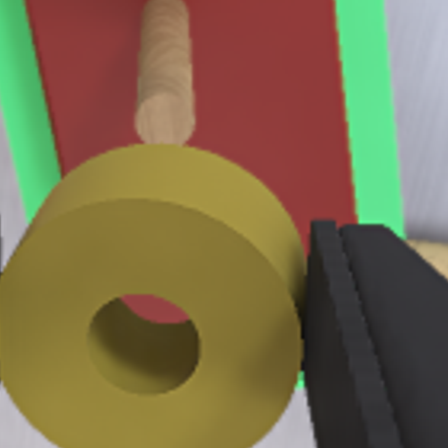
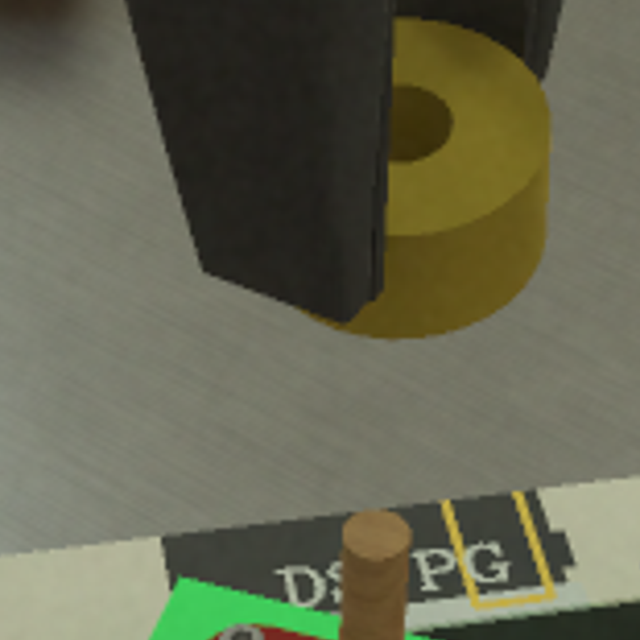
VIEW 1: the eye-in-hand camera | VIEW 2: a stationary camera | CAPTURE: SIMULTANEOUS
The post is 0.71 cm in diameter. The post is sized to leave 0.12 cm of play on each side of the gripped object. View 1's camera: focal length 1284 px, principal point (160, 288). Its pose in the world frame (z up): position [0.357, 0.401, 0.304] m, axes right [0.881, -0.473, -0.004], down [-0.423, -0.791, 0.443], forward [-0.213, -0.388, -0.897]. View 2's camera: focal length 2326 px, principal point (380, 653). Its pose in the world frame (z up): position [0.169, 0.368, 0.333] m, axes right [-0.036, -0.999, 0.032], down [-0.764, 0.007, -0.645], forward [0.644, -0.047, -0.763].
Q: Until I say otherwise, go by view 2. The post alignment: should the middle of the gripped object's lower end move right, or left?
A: left
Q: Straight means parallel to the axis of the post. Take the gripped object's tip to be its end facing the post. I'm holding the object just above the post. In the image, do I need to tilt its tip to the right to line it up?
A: No
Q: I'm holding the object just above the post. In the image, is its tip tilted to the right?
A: Yes
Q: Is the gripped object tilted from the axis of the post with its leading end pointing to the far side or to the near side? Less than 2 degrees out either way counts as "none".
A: far side
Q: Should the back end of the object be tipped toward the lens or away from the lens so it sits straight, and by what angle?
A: Away from the lens, 7°
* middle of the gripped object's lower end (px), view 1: (164, 277)
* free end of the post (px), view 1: (165, 122)
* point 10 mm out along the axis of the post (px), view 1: (165, 151)
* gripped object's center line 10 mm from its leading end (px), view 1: (148, 328)
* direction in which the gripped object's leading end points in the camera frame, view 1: [0.14, -0.44, 0.89]
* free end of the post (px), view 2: (376, 533)
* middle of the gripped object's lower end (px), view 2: (401, 231)
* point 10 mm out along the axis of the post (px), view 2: (379, 465)
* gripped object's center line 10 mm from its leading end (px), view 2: (398, 150)
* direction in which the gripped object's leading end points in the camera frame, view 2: [0.03, 0.55, 0.83]
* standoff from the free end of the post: 40 mm
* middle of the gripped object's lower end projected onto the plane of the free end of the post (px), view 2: (386, 537)
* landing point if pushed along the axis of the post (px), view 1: (164, 130)
